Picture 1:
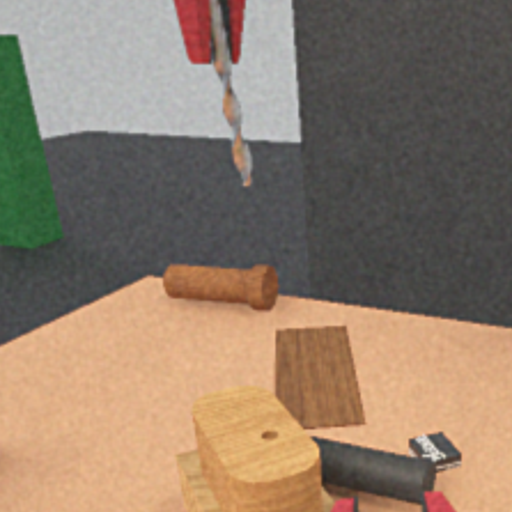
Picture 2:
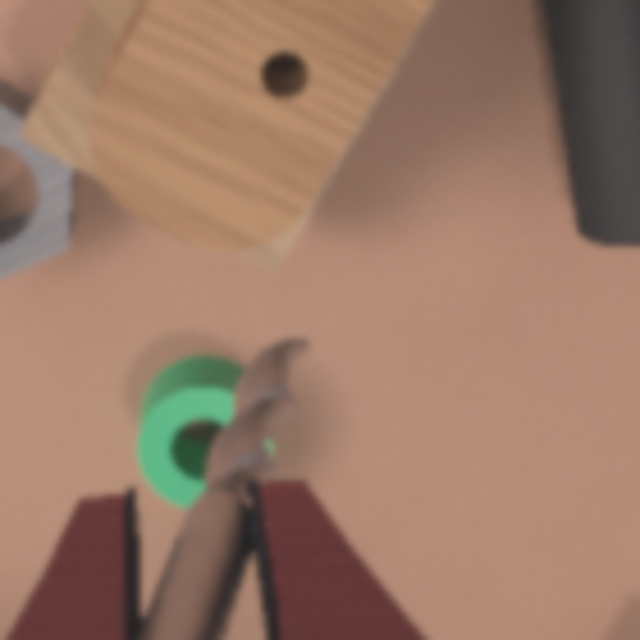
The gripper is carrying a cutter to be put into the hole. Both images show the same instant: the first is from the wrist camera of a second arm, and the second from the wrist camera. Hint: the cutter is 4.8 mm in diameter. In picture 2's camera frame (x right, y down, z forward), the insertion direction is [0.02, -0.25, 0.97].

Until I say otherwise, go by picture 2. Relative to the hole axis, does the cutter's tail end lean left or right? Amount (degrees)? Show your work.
Leading end at (282, 352)
30 mm back along its center line: (225, 514)
If it were straight, that would be at (295, 520)
The difference has a component of 69.9 px left
At about 15.39 px/mm, that's 69.9 / 15.39 = 4.5 mm
Its tail end leans asin(4.5 / 30) = 9° that way, so its leading end points right
So: 9° left

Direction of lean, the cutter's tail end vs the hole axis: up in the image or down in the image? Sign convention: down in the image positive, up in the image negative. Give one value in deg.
0

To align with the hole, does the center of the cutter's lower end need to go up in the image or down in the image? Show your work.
Leading end at (282, 352), hole at (285, 75)
Gap along the axis ≈ 84.5 mm
Pushed straight in, it lands at (264, 103)
Its miss has a component of 28.1 px down in the image
Scale that way ≈ 7.87 px/mm
Offset = 28.1 / 7.87 = 3.6 mm
So: up
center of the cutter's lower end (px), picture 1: (247, 183)
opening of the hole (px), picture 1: (270, 435)
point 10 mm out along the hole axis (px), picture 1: (267, 409)
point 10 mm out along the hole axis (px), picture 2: (287, 94)
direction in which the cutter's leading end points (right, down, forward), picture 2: [0.18, -0.24, 0.95]
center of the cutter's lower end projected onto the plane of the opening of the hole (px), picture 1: (273, 441)
